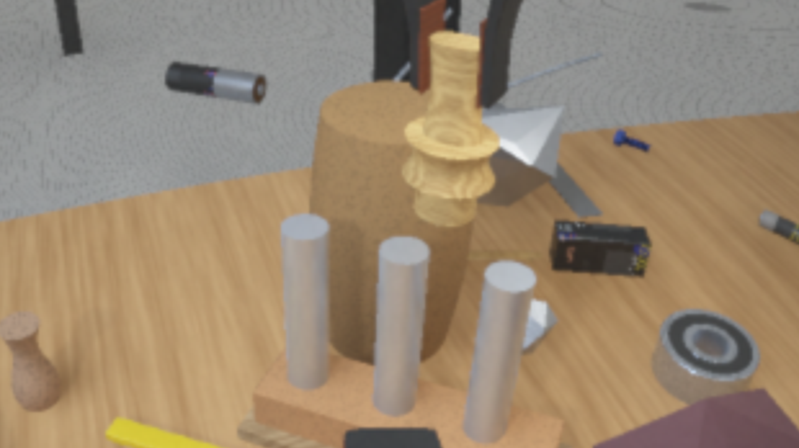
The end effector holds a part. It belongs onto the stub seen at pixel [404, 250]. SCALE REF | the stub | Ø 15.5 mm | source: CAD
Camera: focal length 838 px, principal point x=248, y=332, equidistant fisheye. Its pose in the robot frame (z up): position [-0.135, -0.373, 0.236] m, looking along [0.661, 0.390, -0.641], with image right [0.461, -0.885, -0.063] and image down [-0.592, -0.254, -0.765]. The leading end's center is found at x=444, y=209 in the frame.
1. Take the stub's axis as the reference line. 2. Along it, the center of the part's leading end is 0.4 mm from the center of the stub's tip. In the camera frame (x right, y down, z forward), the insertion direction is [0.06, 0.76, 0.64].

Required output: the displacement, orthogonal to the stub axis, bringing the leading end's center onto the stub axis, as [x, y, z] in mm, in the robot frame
[-27.3, 4.9, 0.0]

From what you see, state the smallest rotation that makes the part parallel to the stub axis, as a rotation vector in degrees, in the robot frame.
[-2, 0, 0]

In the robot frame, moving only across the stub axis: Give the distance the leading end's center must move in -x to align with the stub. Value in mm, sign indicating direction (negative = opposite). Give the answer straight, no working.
27.3

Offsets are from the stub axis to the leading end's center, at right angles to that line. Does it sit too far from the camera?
Yes.

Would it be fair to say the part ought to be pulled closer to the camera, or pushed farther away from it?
pulled
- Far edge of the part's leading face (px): x=445, y=193
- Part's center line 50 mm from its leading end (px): x=458, y=71
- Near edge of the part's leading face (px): x=444, y=226
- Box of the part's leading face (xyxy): [414, 193, 475, 226]
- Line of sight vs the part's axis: 58°
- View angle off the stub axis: 56°
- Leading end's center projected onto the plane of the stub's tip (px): x=444, y=210
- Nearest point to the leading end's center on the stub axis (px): x=404, y=248
